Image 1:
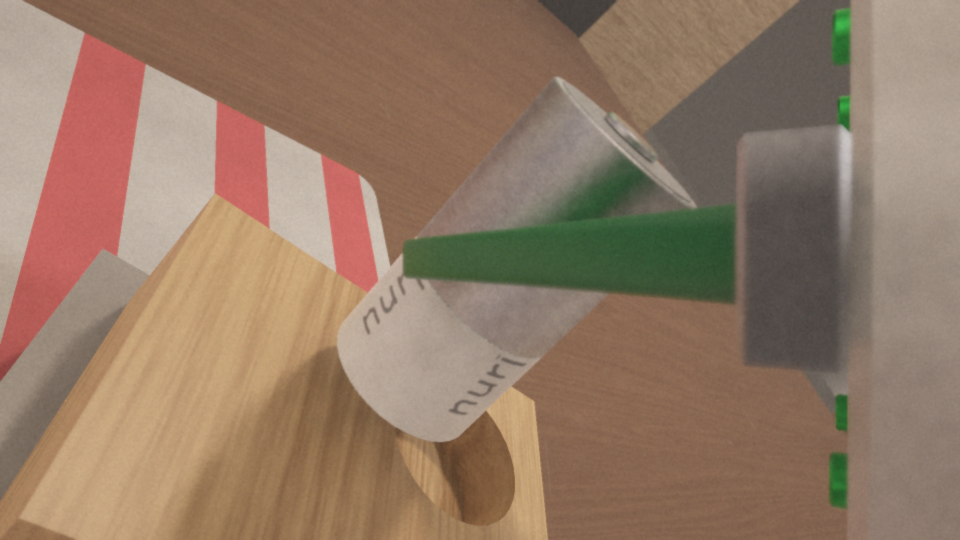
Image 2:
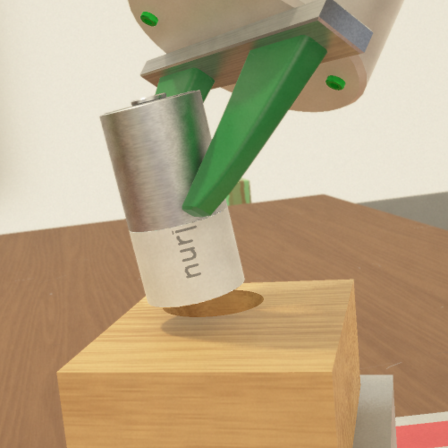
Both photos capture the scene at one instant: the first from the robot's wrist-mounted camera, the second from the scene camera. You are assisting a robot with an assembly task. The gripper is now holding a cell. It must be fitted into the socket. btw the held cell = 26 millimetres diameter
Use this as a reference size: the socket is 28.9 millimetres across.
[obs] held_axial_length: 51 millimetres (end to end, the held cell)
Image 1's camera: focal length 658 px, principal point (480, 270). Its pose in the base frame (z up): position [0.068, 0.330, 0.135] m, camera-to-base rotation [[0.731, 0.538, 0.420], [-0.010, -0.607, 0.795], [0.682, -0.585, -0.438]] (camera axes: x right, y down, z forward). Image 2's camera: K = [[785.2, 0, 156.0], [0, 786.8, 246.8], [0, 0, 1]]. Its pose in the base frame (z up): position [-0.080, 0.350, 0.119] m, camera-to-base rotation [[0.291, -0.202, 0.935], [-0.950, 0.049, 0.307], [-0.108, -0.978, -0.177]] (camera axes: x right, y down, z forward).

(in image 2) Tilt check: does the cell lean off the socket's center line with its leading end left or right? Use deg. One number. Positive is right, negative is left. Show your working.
Leading end at (196, 291)
50 mm back along its center line: (149, 101)
If it were straight, that would be at (176, 96)
The difference has a component of 27.3 px left
At about 4.01 px/mm, that's 27.3 / 4.01 = 6.8 mm
Its tail end leans asin(6.8 / 50) = 8° that way, so its leading end points right
So: +8

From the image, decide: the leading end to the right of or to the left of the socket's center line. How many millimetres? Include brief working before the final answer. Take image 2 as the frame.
Leading end at (196, 291), socket at (213, 302)
Gap along the axis ≈ 8.4 mm
Pushed straight in, it lands at (199, 322)
Its miss has a component of 15.6 px left
Scale that way ≈ 3.65 px/mm
Offset = 15.6 / 3.65 = 4.3 mm
So: Left, 4.3 mm

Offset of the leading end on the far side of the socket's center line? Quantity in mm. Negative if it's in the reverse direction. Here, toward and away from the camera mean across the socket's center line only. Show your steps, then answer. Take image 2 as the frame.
Image 2: leading end at (196, 291), socket at (213, 302)
Image 1: leading end at (404, 374), socket at (458, 446)
Let g be the gap along the axis, d the offset away from image 2's camera, and s the offset to the right in image 2
s ≈ -4.3 mm
In image 2 it looks 3.4 mm out along the axis: 0.97 g + 0.25 d = 3.4
In image 1 it looks -14.0 mm across the axis (down is positive): 0.57 d + 0.82 s = -14.0
Solving: g = 8.2 mm, d = -18.4 mm
So: -18.4

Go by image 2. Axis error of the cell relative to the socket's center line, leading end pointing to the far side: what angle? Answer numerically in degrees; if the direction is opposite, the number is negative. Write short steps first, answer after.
If it were straight, the cell would be seen about 76° from end-on
It's seen about 76° from end-on
Its tail end leans 76 - 76 = 0°
So: 0
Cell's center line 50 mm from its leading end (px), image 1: (627, 140)
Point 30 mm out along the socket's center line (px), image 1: (583, 358)
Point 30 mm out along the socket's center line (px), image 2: (202, 198)
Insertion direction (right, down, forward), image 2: [0.11, 0.98, 0.18]
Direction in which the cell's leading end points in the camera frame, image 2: [0.24, 0.95, 0.18]
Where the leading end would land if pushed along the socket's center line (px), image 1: (372, 400)

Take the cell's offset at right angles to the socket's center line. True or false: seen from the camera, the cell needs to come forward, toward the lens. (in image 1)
False

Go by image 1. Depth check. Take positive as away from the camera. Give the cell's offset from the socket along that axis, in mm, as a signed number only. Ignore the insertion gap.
-11.7
